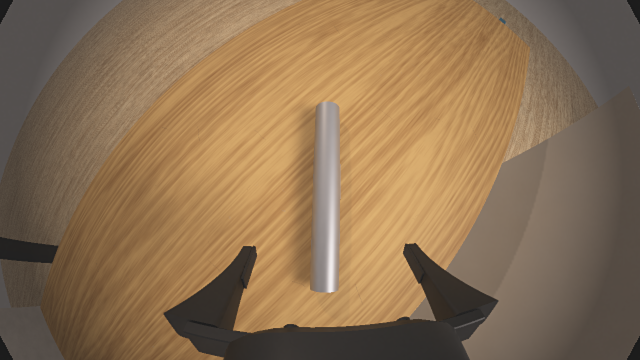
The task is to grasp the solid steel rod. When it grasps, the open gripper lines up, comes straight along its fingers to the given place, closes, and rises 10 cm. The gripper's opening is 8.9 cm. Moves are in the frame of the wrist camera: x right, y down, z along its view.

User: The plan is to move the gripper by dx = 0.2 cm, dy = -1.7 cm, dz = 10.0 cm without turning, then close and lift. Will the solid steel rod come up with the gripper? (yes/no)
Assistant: no

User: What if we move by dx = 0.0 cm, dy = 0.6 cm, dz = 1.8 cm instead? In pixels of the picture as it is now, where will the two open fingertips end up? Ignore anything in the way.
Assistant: (264, 250) and (393, 248)

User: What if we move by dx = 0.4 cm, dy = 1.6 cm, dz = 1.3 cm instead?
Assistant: (269, 267) and (400, 263)

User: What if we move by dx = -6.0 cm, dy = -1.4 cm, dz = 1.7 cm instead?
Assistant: (186, 217) and (306, 222)

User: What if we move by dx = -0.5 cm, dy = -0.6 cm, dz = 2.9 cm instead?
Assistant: (261, 229) and (384, 228)
